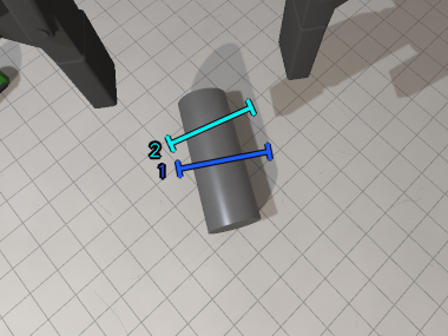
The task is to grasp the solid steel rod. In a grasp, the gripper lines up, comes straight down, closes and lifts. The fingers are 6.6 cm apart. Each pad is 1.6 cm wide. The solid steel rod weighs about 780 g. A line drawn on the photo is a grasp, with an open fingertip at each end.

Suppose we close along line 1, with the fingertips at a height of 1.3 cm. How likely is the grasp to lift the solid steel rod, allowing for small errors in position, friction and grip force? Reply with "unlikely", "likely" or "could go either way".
likely
